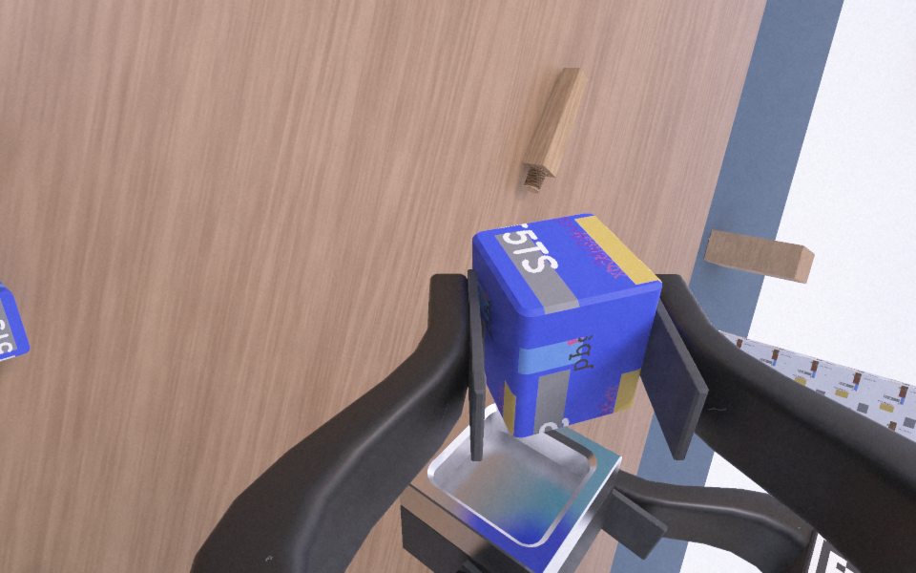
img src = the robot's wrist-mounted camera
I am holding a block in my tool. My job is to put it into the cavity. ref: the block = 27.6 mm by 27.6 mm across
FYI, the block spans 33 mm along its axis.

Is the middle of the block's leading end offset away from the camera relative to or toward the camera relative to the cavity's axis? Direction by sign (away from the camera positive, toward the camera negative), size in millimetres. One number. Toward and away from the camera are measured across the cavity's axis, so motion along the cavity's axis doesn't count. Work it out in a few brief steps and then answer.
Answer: Leading end at (547, 378), cavity at (513, 466)
Gap along the axis ≈ 27.6 mm
Pushed straight in, it lands at (535, 460)
Its miss has a component of 9.9 px away from the camera
Scale that way ≈ 3.29 px/mm
Offset = 9.9 / 3.29 = 3.0 mm
Answer: 3.0
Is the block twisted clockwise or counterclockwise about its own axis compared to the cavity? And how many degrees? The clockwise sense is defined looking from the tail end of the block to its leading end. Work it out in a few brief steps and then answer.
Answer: Across its leading end, its midline runs from (492, 392) to (600, 365)
Matched to the cavity, that would run from (515, 415) to (576, 346)
So it's rolled about 35° clockwise
Answer: 35° clockwise
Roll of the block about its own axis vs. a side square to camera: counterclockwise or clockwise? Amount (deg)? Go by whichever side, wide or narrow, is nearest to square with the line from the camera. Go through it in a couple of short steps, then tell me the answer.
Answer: Across its leading end, its midline runs from (492, 392) to (600, 365)
Square to the camera, that would run from (490, 370) to (607, 386)
So it's rolled about 29° counterclockwise
Answer: 29° counterclockwise
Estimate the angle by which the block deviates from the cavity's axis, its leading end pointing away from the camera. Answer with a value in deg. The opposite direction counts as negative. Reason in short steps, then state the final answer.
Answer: Leading end at (547, 378)
30 mm back along its center line: (560, 267)
If it were straight, that would be at (565, 263)
The difference has a component of 4.1 px toward the camera
At about 2.75 px/mm, that's 4.1 / 2.75 = 1.5 mm
Its tail end leans asin(1.5 / 30) = 3° that way, so its leading end points away from the camera
Answer: 3
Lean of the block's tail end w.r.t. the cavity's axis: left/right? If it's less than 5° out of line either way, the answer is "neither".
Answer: neither
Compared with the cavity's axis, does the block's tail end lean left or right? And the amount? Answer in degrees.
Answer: 1° left
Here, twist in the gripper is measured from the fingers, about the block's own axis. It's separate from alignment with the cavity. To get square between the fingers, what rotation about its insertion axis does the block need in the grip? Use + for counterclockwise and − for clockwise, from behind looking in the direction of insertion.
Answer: -17°
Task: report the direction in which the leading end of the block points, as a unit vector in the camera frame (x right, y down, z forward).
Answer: [0.01, 0.80, 0.60]
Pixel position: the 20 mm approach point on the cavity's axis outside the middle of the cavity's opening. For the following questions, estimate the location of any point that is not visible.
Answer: (520, 408)
